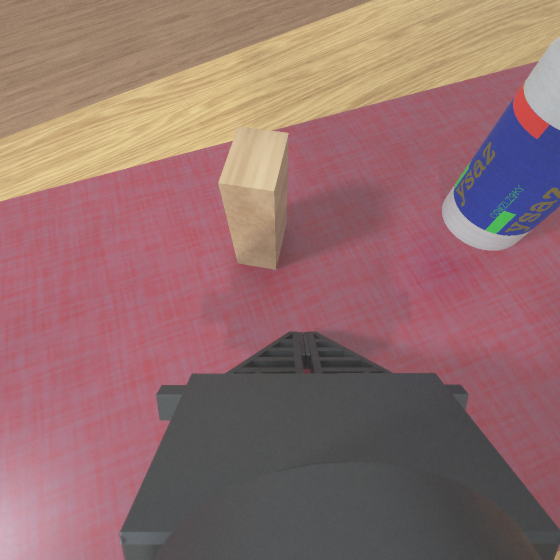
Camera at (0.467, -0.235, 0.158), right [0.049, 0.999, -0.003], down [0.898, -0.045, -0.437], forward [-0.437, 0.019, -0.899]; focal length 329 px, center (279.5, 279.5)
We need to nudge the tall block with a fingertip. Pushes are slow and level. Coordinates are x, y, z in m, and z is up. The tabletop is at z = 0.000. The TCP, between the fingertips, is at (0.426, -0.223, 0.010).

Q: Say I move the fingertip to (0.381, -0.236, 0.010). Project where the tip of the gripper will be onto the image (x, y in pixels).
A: (269, 254)

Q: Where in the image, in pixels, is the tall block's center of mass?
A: (259, 207)

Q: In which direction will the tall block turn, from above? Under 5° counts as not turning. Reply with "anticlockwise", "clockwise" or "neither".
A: neither

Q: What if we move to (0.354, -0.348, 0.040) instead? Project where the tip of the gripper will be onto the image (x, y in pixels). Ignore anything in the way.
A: (24, 182)

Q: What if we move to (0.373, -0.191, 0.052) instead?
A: (372, 184)

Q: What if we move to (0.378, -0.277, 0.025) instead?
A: (184, 238)
